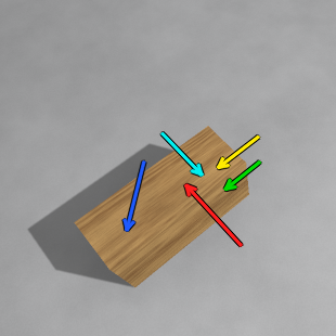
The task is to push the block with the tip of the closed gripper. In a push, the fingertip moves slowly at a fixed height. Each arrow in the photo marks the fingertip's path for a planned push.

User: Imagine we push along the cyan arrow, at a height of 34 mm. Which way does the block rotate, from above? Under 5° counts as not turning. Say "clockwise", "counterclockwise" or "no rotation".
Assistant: clockwise
